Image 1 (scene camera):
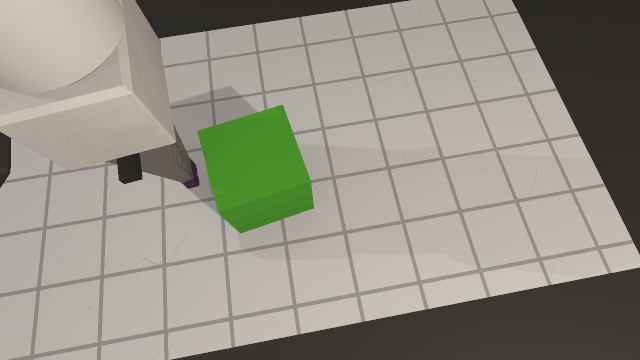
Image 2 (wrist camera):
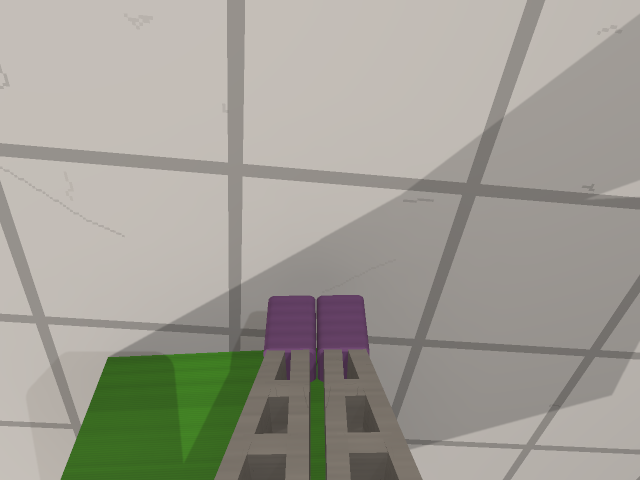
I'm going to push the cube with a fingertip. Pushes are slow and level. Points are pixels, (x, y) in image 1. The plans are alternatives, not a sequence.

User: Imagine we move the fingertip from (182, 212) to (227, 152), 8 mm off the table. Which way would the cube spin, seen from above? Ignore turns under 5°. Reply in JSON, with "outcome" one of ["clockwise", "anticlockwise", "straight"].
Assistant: {"outcome": "clockwise"}

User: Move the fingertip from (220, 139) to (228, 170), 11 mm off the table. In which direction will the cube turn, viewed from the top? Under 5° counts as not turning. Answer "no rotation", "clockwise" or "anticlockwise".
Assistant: anticlockwise

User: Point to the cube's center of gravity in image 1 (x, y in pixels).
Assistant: (260, 172)
